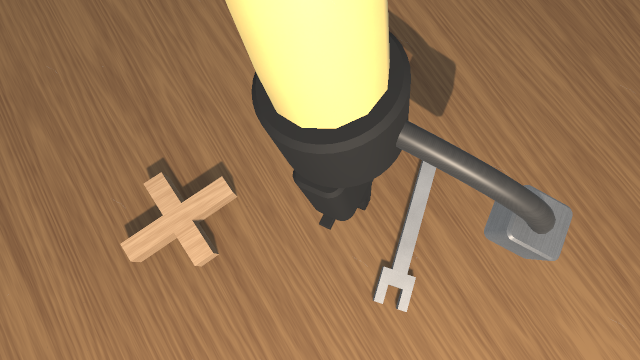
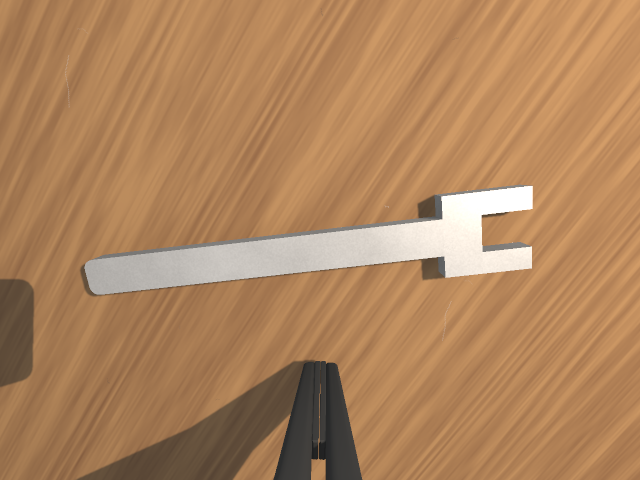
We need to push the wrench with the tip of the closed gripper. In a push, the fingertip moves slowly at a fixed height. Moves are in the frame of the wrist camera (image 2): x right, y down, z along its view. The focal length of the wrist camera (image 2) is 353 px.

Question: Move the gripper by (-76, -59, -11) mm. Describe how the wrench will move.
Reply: It slides, and turns clockwise by about 15° (seen from above).
